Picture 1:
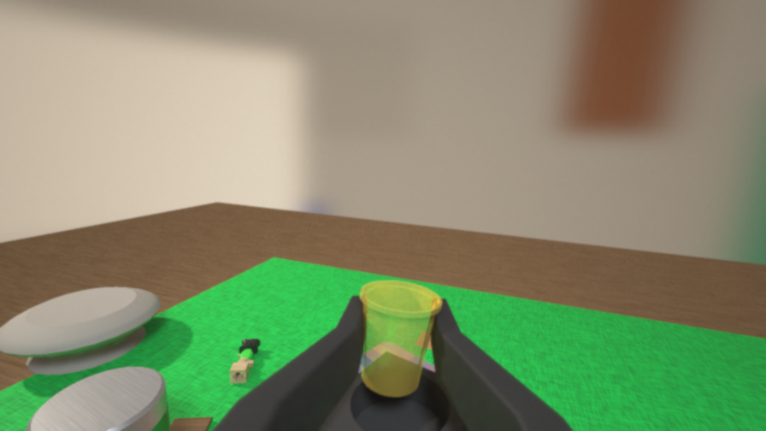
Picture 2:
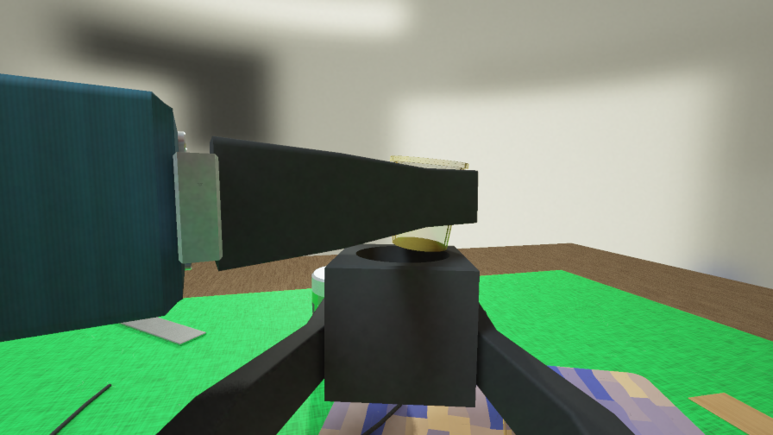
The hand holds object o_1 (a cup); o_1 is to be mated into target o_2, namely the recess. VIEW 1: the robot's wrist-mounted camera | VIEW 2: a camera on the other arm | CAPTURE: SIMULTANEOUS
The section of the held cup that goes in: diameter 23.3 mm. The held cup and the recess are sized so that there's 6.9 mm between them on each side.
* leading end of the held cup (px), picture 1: (390, 377)
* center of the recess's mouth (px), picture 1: (399, 401)
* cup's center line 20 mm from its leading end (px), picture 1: (396, 331)
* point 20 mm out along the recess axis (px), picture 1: (400, 353)
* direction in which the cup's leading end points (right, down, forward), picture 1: [-0.12, 0.98, 0.14]
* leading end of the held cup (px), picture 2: (419, 244)
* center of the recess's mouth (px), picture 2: (402, 253)
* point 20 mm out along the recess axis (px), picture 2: (403, 202)
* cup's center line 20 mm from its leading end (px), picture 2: (424, 197)
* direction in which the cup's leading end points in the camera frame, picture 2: [-0.10, 0.99, 0.14]
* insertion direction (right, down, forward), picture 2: [-0.01, 1.00, 0.07]
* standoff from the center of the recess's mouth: 2.2 mm
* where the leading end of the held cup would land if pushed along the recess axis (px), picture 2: (419, 249)
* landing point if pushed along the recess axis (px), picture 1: (390, 381)
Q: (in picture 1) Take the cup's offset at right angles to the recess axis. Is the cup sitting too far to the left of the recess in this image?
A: Yes
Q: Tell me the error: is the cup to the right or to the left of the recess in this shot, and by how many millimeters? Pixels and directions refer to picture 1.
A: To the left, 4.0 millimeters
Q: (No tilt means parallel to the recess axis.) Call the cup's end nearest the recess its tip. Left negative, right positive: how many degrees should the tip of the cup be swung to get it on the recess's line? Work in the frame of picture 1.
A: 6°
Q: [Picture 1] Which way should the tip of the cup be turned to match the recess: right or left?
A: Right
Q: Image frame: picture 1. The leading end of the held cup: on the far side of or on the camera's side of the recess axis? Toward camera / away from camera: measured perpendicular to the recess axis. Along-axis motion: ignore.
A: far side
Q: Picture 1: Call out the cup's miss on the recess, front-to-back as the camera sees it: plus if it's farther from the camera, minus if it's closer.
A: +11.0 mm
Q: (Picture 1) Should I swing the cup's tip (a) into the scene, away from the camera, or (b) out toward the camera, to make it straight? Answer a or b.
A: a
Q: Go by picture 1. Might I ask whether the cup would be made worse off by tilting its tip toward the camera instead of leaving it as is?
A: Yes
